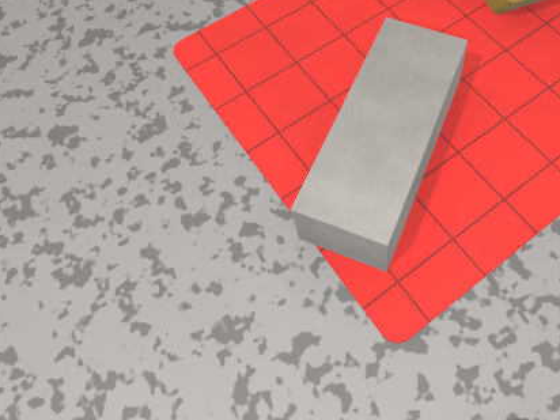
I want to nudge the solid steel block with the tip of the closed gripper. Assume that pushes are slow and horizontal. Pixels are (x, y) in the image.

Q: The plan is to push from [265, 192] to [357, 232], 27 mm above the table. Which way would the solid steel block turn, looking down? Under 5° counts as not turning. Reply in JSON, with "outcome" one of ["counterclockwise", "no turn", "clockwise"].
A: {"outcome": "counterclockwise"}
